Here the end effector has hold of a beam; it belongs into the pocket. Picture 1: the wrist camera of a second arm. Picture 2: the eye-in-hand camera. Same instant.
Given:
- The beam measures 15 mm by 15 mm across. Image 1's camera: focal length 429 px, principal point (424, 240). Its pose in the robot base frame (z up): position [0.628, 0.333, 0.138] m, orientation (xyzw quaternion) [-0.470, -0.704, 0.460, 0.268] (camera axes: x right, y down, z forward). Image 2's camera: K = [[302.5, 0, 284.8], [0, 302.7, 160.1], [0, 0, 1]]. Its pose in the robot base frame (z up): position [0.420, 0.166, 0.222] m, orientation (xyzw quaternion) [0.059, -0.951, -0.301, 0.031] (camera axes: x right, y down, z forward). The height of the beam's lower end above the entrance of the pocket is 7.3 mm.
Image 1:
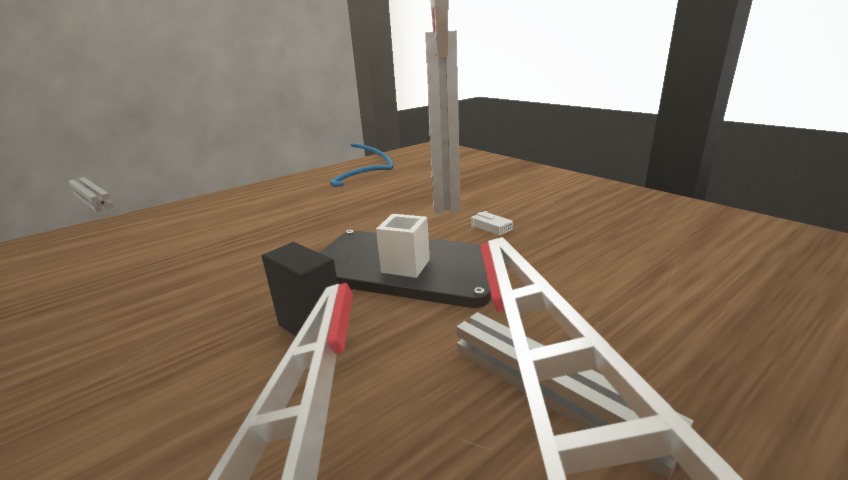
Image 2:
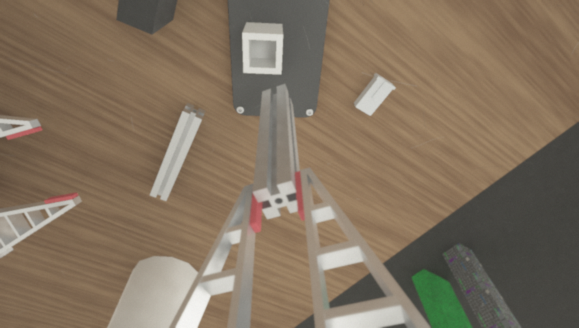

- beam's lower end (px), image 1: (446, 208)
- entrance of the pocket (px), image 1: (402, 222)
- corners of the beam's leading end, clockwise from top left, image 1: (433, 204), (457, 203), (460, 212), (434, 214)
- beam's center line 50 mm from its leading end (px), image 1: (443, 122)
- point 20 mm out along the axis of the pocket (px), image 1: (399, 190)
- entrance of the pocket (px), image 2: (262, 54)
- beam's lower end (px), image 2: (277, 98)
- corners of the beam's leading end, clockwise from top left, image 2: (262, 91), (285, 83), (292, 105), (270, 112)
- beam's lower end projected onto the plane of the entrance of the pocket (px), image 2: (277, 93)
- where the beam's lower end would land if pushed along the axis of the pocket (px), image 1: (446, 219)
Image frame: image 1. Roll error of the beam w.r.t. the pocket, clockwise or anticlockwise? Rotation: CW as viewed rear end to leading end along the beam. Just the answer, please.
anticlockwise
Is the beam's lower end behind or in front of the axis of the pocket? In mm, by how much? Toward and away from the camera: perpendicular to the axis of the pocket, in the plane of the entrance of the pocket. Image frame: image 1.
behind, 0.4 mm
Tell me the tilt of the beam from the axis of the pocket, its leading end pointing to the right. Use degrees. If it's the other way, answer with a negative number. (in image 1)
0
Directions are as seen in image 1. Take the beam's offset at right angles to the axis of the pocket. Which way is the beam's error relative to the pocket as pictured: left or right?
Right
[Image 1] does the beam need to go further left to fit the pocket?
yes
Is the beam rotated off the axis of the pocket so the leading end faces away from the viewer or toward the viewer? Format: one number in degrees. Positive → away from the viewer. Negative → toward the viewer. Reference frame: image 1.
0
